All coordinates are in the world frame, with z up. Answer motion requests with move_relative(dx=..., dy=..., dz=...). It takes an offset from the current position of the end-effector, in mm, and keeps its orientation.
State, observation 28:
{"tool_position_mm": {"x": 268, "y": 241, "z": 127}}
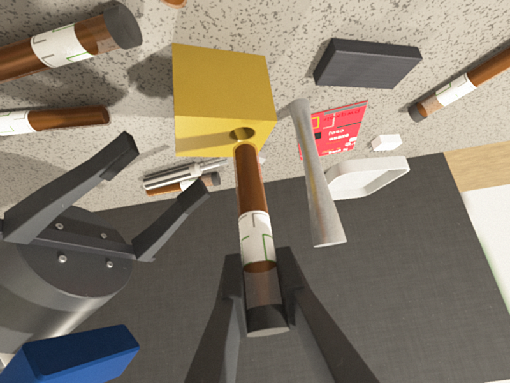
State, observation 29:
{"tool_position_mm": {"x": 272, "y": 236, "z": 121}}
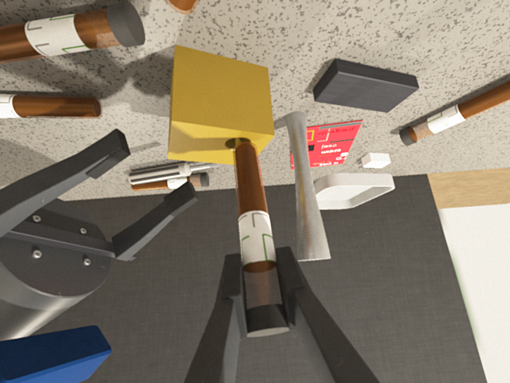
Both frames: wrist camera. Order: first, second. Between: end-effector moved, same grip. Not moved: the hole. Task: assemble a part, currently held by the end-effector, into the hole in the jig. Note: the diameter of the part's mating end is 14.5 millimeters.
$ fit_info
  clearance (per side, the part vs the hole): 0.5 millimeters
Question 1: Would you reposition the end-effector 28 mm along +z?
move_relative(dx=0, dy=0, dz=28)
